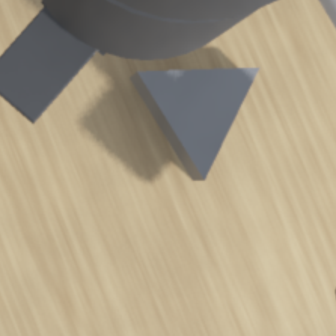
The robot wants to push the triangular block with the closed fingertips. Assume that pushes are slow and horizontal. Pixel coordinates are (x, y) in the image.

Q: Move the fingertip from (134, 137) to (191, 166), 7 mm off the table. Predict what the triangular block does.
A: It slides, and turns counterclockwise by about 20° (seen from above).
